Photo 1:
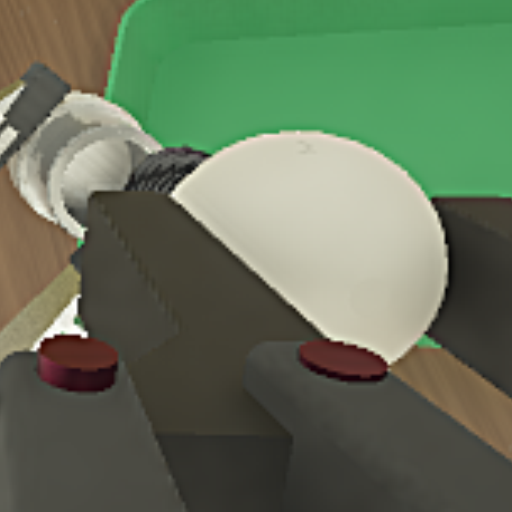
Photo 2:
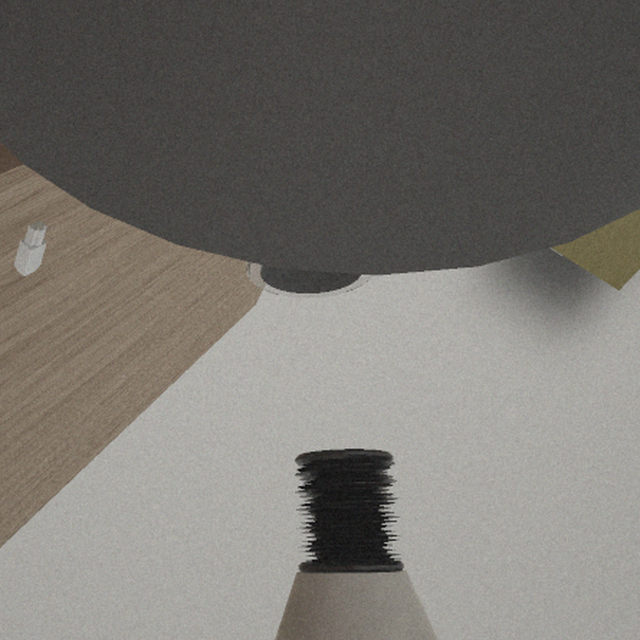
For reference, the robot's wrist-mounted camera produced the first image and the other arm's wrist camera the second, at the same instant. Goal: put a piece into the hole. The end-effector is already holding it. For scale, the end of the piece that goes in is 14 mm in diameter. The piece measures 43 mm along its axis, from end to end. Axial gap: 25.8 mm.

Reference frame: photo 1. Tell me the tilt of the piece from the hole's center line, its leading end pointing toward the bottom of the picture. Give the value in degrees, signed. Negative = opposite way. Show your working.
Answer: Leading end at (171, 196)
30 mm back along its center line: (292, 258)
If it were straight, that would be at (280, 273)
The difference has a component of 14.6 px toward the top of the picture
At about 9.32 px/mm, that's 14.6 / 9.32 = 1.6 mm
Its back end leans asin(1.6 / 30) = 3° that way, so its leading end points toward the bottom of the picture
Final answer: 3

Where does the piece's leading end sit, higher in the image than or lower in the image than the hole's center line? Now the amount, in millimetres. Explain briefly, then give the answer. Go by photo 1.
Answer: Leading end at (171, 196), hole at (110, 186)
Gap along the axis ≈ 25.8 mm
Pushed straight in, it lands at (111, 154)
Its miss has a component of 32.4 px toward the top of the picture
Scale that way ≈ 6.12 px/mm
Offset = 32.4 / 6.12 = 5.3 mm
Final answer: higher, 5.3 mm

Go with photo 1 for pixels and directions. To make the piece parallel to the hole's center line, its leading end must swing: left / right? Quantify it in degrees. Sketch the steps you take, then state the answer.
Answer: Leading end at (171, 196)
30 mm back along its center line: (292, 258)
If it were straight, that would be at (280, 273)
The difference has a component of 10.7 px right
At about 9.91 px/mm, that's 10.7 / 9.91 = 1.1 mm
Its back end leans asin(1.1 / 30) = 2° that way, so its leading end points left
Final answer: right, 2°
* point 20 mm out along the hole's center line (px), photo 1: (154, 222)
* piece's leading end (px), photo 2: (343, 455)
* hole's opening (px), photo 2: (311, 273)
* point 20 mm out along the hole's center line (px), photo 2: (318, 405)
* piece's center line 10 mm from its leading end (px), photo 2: (348, 536)
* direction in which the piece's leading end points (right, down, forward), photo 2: [-0.02, -0.89, 0.46]
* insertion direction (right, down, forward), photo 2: [-0.01, -0.86, 0.52]
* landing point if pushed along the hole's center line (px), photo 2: (332, 283)
